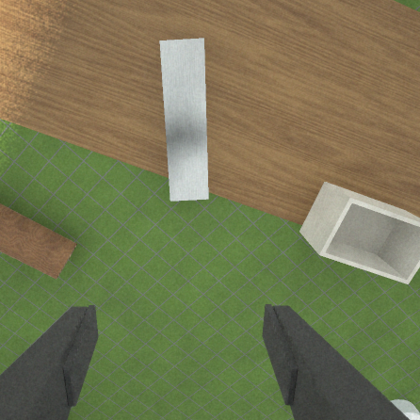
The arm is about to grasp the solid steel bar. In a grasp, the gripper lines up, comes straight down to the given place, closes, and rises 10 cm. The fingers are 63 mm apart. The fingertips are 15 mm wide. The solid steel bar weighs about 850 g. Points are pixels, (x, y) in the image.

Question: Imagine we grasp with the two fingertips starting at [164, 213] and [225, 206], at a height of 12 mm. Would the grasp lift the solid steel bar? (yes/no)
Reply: no
